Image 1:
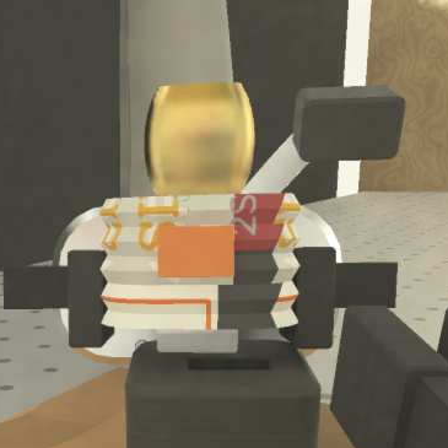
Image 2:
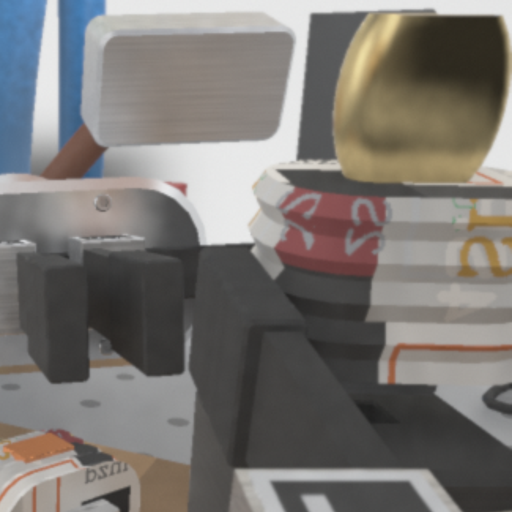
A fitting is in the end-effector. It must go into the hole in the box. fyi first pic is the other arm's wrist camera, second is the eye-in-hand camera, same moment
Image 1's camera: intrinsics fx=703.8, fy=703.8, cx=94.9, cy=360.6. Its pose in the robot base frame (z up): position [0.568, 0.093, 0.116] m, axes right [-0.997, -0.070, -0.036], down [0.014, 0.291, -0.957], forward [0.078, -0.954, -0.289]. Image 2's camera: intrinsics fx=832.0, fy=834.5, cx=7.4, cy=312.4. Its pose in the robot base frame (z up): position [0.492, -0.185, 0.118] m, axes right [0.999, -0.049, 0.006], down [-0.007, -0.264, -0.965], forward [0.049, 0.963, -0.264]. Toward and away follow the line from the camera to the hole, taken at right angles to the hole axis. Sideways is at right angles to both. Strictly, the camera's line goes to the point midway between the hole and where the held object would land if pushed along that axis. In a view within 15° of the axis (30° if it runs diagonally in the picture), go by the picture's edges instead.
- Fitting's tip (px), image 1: (197, 349)
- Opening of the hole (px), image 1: (228, 363)
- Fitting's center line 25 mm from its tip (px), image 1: (198, 236)
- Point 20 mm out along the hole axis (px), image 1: (229, 277)
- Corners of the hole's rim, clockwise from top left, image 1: (188, 358), (266, 358), (270, 369), (188, 369)
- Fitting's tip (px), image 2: (368, 383)
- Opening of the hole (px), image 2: (328, 411)
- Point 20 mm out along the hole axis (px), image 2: (342, 289)
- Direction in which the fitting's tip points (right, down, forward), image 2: [-0.01, 0.93, 0.36]
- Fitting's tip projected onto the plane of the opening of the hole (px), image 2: (365, 406)
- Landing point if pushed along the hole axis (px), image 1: (197, 366)

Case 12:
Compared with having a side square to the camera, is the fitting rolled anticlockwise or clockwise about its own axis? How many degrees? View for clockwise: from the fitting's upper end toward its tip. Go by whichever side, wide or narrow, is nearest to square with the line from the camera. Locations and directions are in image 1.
2° clockwise

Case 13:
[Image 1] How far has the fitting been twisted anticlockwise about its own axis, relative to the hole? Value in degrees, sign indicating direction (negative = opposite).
-3

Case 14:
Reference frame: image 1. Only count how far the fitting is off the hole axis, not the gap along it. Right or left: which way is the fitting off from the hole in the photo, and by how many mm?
Left, 6.9 mm

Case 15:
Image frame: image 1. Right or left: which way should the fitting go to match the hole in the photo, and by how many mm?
Right, 6.9 mm

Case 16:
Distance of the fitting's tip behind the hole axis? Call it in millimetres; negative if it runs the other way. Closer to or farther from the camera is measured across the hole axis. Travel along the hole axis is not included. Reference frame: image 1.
-2.5

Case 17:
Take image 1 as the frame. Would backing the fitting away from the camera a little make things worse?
No

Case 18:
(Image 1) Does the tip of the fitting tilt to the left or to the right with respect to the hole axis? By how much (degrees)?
0°

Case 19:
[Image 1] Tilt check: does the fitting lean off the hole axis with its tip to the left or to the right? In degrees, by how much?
0°

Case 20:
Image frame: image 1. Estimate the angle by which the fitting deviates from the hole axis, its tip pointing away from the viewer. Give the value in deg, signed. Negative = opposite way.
-6

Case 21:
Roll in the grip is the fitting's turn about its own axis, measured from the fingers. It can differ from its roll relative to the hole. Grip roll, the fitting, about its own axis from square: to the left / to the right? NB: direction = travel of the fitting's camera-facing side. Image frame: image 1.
Left

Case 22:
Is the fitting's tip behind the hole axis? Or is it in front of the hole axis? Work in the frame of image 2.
Behind
